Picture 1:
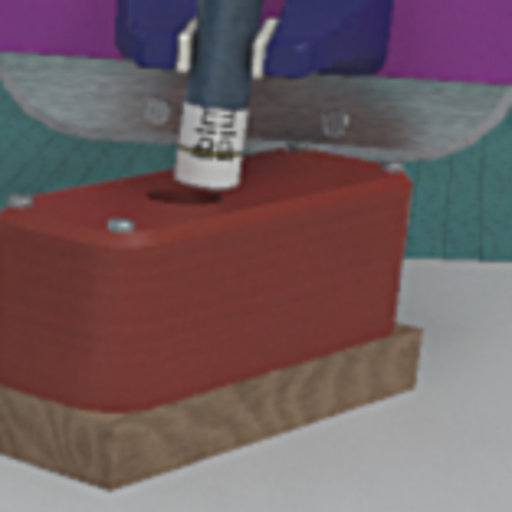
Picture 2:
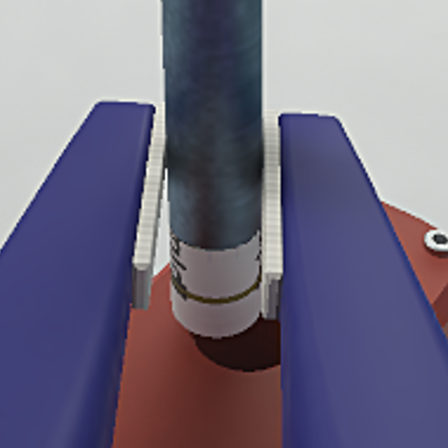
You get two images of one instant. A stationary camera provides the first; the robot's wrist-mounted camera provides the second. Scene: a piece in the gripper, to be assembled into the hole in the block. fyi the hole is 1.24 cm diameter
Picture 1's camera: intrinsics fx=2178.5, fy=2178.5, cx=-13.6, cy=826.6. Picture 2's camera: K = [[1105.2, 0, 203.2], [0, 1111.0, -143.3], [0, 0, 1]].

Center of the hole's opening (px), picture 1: (184, 196)
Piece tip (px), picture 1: (205, 181)
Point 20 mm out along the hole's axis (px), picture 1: (193, 72)
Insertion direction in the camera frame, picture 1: [-0.03, 0.88, 0.47]
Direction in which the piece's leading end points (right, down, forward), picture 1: [-0.10, 0.88, 0.47]
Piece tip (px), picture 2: (216, 304)
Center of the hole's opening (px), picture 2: (245, 326)
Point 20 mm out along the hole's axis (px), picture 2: (255, 184)
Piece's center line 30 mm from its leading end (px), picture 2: (213, 83)
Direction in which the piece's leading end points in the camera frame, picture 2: [0.02, 0.93, 0.38]
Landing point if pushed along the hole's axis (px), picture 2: (215, 322)
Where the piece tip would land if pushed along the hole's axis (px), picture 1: (204, 198)
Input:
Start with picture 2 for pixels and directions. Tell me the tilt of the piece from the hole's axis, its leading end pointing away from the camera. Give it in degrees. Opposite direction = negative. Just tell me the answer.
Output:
1
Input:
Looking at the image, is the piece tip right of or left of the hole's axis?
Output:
Left
